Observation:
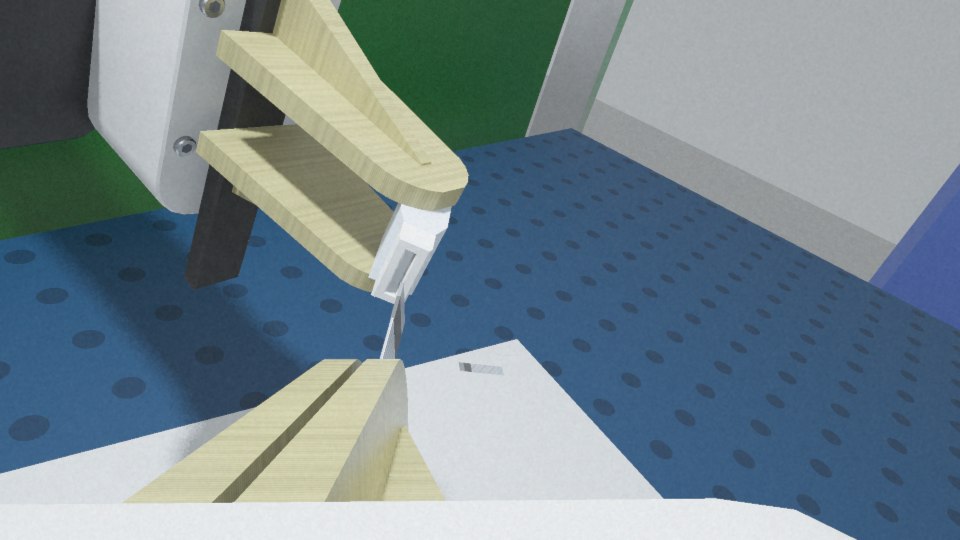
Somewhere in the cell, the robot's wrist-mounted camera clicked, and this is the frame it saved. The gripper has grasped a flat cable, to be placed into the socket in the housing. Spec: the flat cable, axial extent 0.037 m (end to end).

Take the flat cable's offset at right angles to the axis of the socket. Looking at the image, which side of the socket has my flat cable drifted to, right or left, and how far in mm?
Right, 2 mm
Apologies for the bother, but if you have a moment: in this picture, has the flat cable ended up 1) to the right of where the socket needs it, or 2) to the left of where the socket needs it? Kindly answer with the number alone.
1
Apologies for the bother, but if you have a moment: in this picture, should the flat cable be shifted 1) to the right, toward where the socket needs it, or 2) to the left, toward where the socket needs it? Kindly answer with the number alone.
2
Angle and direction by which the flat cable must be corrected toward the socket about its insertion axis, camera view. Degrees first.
22° clockwise
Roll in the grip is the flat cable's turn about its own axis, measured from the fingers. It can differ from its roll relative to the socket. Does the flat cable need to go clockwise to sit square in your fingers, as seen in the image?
No
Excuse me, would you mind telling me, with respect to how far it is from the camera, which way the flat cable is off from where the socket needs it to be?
Too far from the camera
